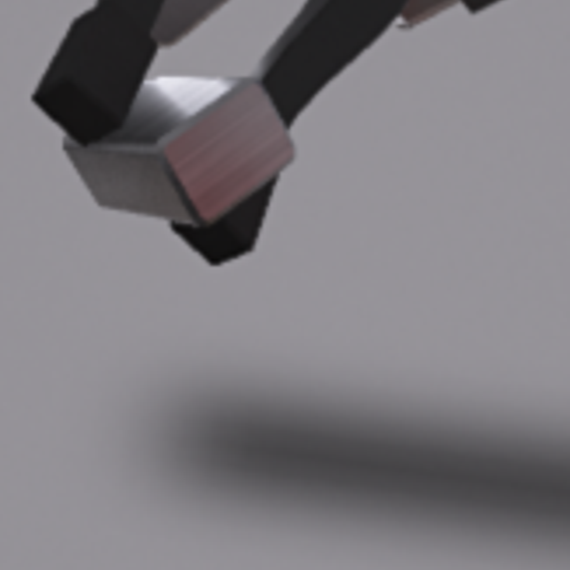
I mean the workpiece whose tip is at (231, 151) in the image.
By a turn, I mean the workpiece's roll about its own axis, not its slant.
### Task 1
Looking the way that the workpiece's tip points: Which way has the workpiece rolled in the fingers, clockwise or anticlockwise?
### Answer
anticlockwise
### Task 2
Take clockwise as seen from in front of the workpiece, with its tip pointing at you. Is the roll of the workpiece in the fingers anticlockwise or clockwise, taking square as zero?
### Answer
clockwise
